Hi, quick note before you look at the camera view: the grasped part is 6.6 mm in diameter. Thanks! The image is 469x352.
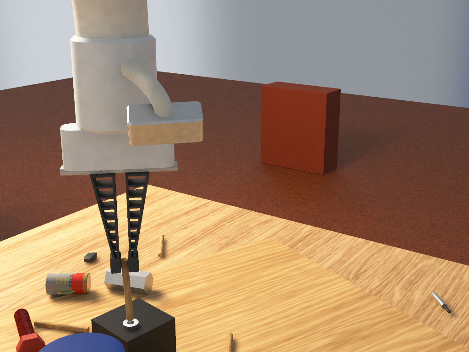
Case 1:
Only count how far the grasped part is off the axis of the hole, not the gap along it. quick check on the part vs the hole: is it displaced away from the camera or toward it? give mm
toward the camera, 7.4 mm
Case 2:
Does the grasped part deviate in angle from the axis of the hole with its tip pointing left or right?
right
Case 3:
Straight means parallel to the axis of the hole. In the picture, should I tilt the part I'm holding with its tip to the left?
Yes
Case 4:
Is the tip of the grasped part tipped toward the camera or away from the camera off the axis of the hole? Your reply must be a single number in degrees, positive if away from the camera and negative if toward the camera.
2
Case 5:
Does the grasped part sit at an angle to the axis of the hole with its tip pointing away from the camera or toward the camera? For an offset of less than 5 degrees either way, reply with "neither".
neither
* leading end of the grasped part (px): (130, 319)
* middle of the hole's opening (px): (130, 322)
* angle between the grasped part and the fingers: 4 degrees
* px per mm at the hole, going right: 1.0
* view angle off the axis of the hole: 59 degrees
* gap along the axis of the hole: 0.0082 m
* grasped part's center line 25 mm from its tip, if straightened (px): (128, 295)
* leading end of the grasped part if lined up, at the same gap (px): (130, 315)
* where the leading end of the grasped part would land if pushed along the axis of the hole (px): (130, 326)
